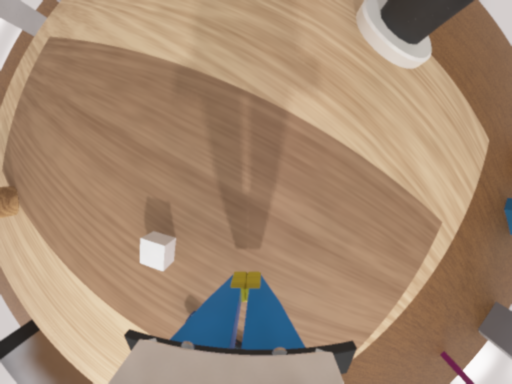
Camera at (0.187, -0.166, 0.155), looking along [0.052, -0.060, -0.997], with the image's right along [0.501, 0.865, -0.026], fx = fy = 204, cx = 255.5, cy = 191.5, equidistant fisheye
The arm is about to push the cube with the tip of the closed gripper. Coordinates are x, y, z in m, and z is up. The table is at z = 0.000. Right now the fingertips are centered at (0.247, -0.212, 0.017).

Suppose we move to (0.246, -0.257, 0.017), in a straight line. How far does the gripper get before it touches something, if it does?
All the way

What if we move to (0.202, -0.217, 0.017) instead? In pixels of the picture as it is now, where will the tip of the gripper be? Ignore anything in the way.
(209, 231)

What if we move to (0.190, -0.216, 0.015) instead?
(202, 214)
